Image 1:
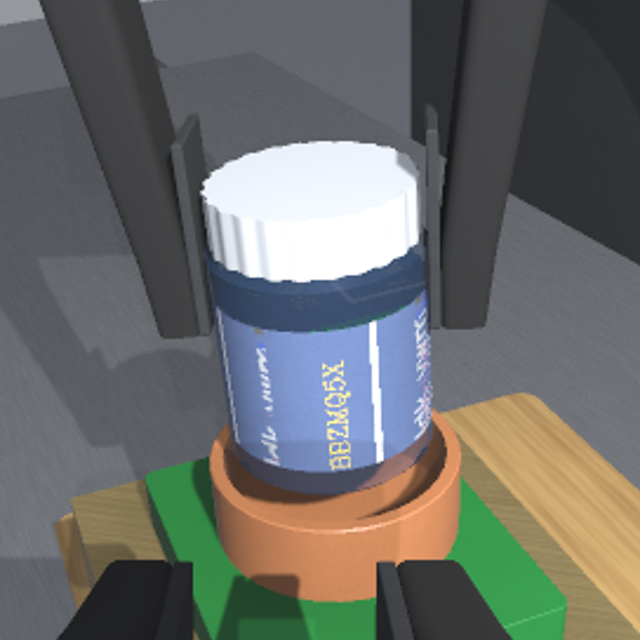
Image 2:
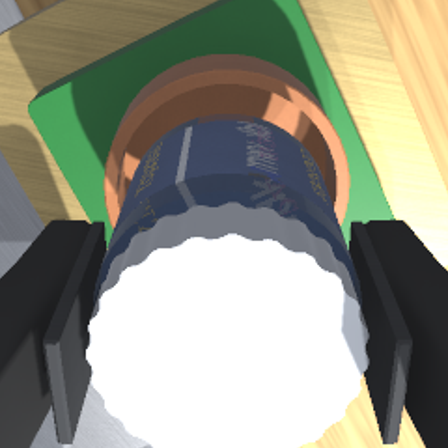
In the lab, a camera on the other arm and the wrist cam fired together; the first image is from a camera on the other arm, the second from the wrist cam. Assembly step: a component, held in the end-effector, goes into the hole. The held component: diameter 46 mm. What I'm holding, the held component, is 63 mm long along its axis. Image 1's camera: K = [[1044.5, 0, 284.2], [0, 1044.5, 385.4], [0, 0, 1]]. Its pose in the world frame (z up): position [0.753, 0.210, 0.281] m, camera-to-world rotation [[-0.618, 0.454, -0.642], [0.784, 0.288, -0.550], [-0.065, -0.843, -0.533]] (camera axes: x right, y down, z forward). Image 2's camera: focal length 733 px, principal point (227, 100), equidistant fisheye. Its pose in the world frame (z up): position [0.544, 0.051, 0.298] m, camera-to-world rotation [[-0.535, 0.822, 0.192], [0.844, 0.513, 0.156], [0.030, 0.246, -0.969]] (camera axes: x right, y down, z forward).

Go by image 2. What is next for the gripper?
It's lined up and straight, so slide it straight in.
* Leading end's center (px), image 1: (332, 438)
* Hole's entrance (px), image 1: (334, 449)
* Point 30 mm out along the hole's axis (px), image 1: (328, 338)
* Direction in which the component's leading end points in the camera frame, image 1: [0.09, 0.84, 0.53]
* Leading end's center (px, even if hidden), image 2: (227, 206)
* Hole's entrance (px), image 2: (227, 192)
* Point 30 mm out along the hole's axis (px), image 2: (231, 246)
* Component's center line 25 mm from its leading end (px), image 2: (227, 254)
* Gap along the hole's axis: 4.6 mm
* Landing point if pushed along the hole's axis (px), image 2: (227, 199)
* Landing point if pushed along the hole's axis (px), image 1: (333, 454)
